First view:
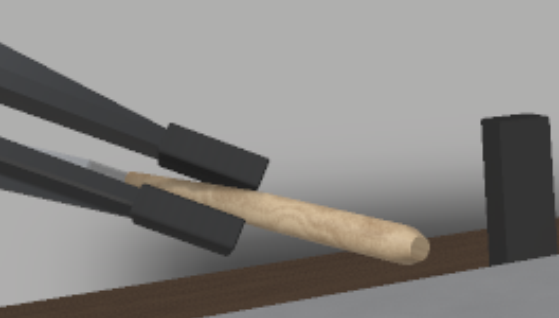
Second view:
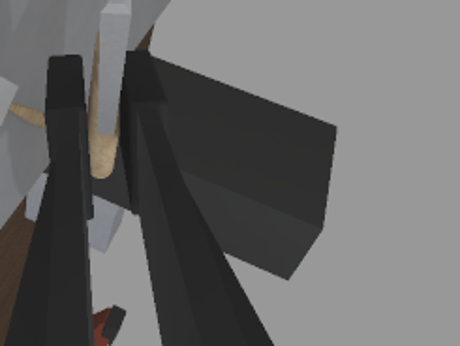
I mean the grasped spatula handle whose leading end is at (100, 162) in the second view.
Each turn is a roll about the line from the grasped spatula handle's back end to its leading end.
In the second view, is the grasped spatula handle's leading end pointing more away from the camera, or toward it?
Away
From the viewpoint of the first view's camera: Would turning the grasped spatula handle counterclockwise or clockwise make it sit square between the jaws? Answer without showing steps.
Clockwise
